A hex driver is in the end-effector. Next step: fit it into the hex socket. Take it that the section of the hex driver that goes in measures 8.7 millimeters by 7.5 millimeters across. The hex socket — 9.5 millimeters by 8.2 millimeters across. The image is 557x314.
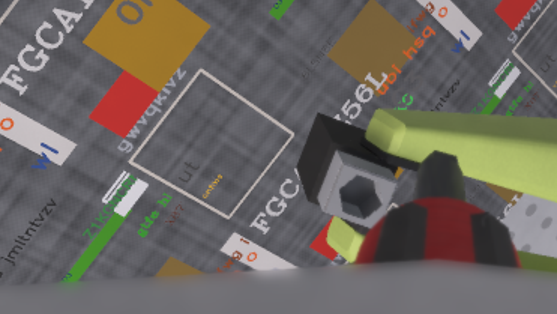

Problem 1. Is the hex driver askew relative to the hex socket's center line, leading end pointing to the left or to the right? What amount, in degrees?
11° right
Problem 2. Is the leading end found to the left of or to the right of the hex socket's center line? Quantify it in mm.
13.2 mm right
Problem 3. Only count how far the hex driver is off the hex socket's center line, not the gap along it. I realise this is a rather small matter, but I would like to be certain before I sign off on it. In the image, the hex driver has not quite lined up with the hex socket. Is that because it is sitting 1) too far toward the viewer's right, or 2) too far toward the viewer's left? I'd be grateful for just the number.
1
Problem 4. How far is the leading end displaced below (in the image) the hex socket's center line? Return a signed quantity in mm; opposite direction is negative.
-8.4
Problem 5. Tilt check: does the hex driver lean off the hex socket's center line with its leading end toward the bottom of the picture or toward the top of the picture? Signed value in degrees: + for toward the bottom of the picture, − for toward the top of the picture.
+5
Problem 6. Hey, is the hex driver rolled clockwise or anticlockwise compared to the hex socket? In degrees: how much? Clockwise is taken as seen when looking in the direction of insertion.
7° anticlockwise
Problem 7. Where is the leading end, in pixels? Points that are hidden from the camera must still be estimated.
(440, 171)
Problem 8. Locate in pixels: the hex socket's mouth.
(361, 197)
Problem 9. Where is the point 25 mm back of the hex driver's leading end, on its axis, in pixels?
(439, 195)
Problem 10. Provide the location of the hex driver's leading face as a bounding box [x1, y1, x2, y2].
[421, 153, 458, 189]
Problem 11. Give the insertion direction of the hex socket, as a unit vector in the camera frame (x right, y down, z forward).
[-0.21, -0.30, 0.93]
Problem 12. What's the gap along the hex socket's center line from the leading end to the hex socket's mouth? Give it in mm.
15.7 mm
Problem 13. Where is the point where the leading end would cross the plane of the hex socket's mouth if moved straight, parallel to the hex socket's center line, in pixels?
(425, 153)
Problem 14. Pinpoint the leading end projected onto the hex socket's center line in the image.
(371, 218)
